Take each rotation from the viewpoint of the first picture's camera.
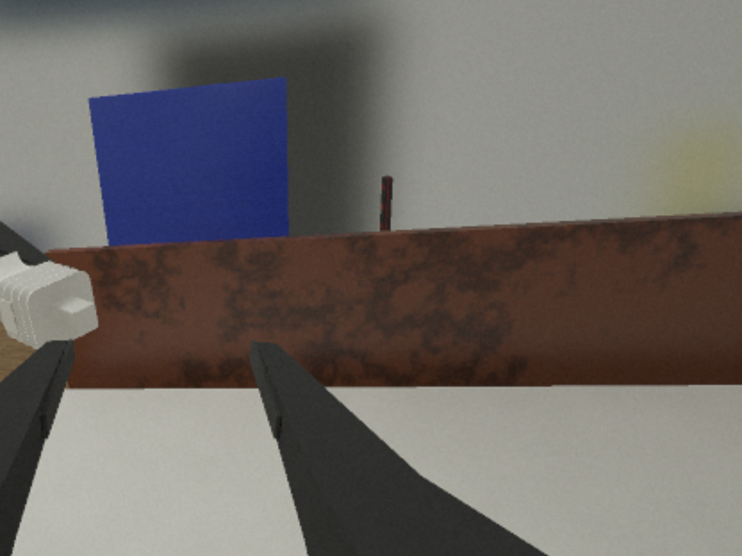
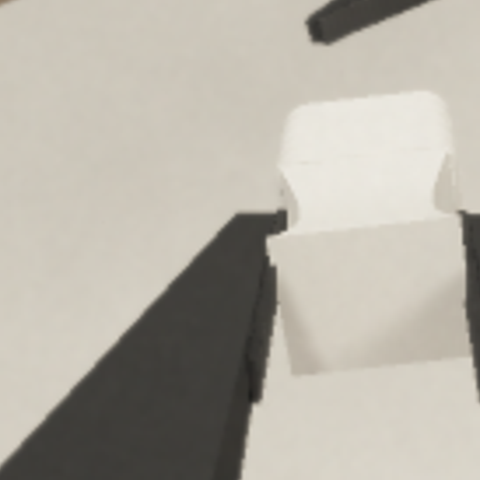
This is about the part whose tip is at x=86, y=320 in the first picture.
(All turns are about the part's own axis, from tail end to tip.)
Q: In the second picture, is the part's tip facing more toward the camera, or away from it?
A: Away
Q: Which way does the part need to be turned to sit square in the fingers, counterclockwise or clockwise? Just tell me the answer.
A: Counterclockwise
